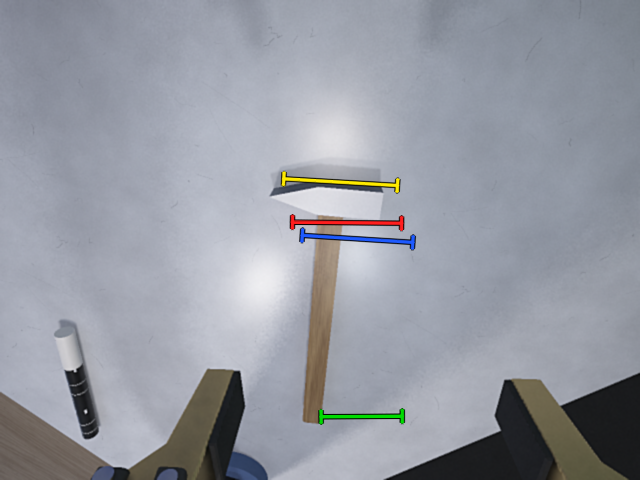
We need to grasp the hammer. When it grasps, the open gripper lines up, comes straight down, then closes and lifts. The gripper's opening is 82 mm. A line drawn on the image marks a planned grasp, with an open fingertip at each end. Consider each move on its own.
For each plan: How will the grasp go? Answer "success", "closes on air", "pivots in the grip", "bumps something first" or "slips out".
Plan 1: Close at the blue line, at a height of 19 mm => closes on air
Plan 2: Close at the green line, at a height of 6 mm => bumps something first
